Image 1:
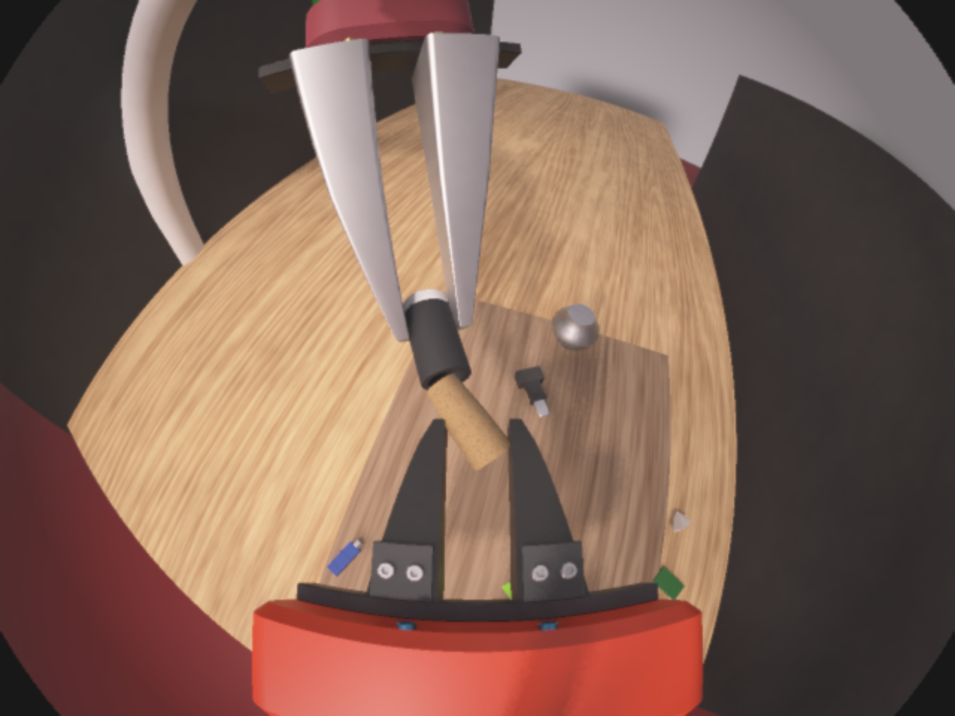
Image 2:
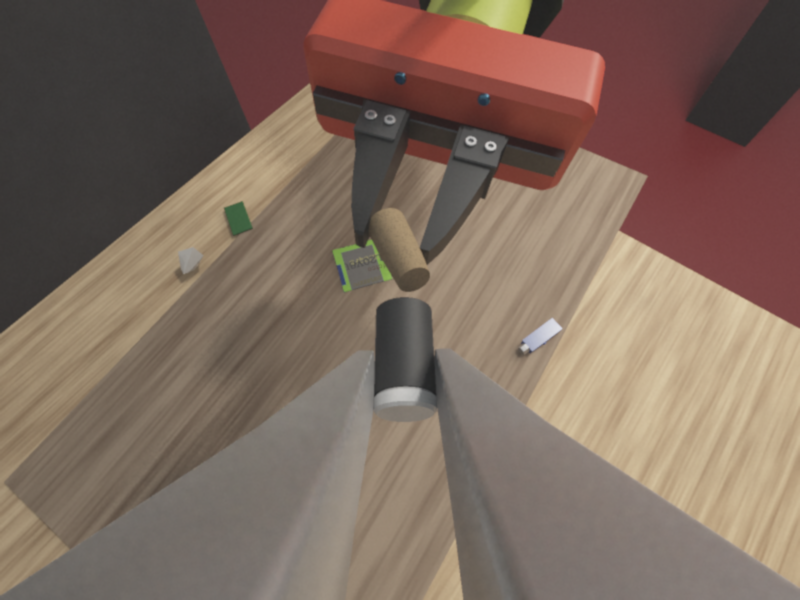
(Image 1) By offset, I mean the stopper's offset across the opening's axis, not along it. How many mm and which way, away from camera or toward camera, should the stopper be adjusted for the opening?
12 mm away from the camera.
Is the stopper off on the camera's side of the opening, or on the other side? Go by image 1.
the camera's side
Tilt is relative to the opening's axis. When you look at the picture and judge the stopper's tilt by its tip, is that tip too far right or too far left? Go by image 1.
The tip is too far left.
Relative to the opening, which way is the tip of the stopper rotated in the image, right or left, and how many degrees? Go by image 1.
Left, 18 degrees
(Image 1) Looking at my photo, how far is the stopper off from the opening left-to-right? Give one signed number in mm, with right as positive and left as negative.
-3 mm
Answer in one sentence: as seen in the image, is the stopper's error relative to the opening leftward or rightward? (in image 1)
Its error is leftward.
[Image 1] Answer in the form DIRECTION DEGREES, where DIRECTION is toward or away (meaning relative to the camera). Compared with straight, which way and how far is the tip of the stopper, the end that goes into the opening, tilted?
toward 10
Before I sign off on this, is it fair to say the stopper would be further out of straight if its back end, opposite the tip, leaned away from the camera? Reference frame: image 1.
Yes
